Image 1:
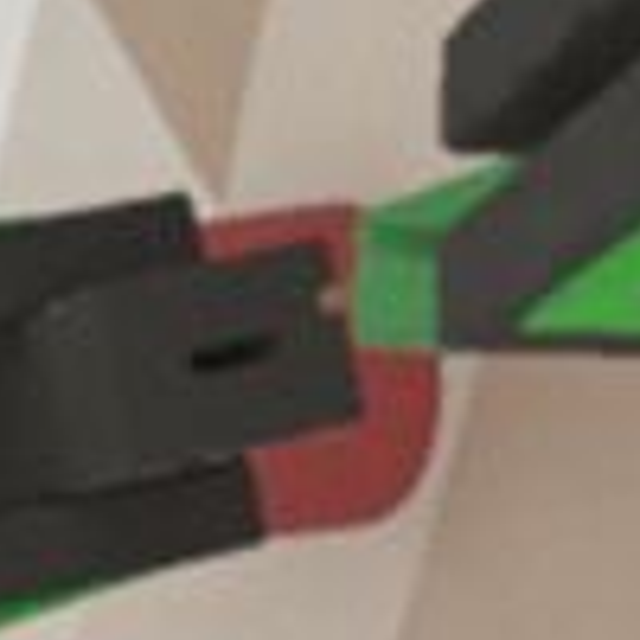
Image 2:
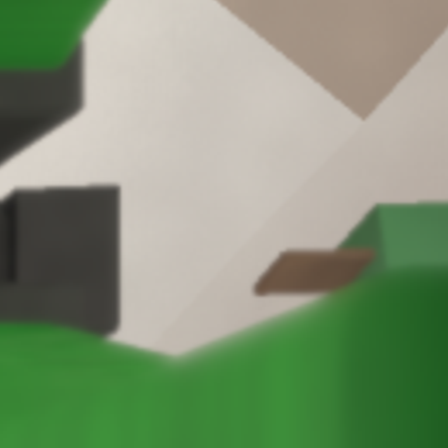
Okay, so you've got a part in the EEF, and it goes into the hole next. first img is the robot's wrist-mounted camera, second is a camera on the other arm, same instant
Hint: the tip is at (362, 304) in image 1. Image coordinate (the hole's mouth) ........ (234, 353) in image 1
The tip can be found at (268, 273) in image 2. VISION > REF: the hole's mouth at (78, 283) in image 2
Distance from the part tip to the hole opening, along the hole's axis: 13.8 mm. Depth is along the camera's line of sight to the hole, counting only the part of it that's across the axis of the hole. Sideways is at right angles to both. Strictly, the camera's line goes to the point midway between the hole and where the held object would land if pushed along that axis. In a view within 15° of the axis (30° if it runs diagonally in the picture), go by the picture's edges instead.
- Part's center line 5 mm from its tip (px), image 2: (339, 271)
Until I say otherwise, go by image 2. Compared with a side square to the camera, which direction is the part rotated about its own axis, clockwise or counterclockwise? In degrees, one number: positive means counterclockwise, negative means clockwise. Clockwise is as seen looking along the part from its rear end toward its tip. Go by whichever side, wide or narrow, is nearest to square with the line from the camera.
-30
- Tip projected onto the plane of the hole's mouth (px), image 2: (78, 279)
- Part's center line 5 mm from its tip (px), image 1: (412, 288)
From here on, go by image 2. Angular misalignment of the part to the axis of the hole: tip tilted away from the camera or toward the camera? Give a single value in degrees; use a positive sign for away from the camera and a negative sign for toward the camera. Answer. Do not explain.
+2
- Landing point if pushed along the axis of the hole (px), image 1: (232, 349)
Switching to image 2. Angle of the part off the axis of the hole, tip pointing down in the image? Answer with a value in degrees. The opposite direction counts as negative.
0
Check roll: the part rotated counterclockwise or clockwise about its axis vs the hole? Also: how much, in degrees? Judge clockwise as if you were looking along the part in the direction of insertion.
16° clockwise
